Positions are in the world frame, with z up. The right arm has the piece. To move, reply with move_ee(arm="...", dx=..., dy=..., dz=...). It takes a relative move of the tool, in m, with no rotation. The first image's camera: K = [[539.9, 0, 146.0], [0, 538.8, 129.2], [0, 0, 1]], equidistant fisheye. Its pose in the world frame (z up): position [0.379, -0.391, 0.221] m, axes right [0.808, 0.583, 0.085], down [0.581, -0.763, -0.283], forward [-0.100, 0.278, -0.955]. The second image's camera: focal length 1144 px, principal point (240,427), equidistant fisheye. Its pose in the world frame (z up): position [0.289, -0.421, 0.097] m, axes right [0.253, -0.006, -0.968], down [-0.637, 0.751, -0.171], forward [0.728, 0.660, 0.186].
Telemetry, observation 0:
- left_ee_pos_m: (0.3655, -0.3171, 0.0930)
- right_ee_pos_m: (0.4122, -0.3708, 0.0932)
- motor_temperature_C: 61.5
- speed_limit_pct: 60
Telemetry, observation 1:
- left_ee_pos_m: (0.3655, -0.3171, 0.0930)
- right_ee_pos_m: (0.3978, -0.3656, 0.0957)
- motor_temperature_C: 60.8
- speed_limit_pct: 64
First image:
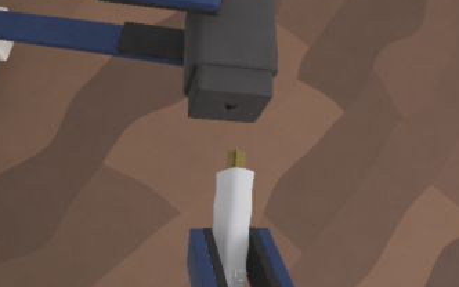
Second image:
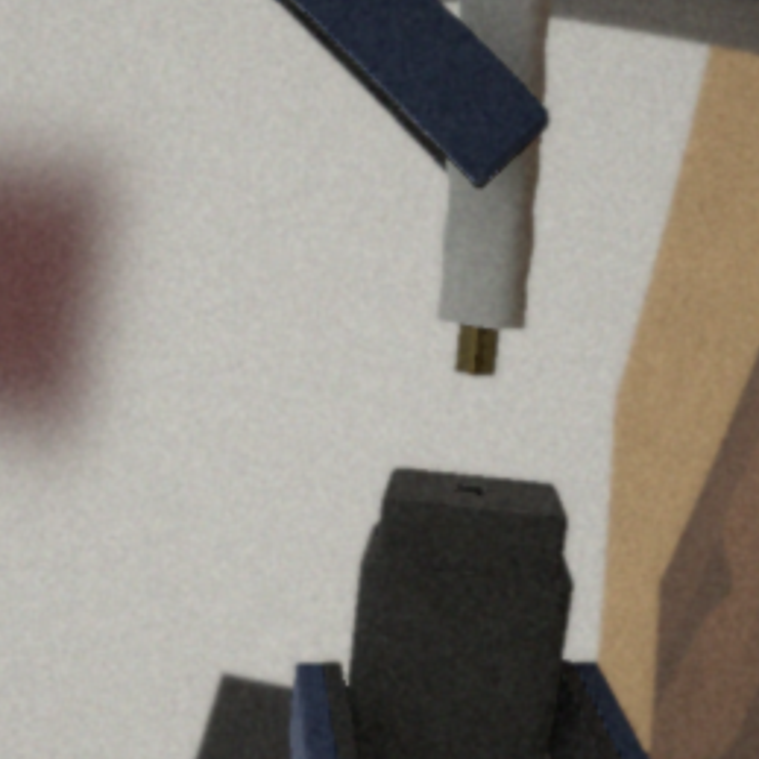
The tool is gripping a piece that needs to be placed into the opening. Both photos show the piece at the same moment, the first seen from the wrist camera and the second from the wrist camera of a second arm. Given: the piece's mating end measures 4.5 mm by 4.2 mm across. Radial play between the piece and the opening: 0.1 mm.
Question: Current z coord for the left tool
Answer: 0.0930

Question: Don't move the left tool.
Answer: move_ee(arm="left", dx=0.0000, dy=0.0000, dz=0.0000)

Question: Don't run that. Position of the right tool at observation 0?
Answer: (0.4122, -0.3708, 0.0932)

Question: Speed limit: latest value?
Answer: 64%
